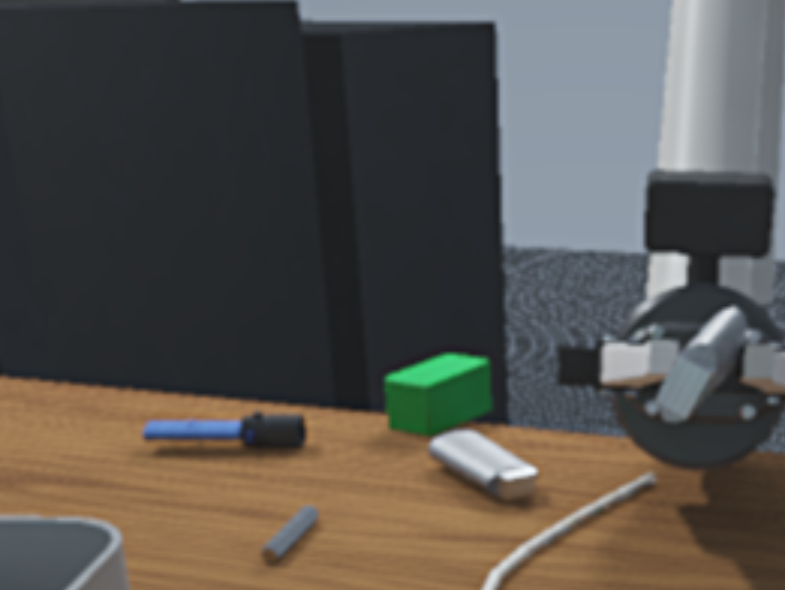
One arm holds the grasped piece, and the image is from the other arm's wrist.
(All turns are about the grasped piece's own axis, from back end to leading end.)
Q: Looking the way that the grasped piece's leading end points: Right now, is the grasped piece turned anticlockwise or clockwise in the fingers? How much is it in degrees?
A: 26° anticlockwise

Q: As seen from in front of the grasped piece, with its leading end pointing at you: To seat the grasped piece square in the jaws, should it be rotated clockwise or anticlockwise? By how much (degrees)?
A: 26° anticlockwise

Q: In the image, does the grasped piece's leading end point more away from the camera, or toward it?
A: toward
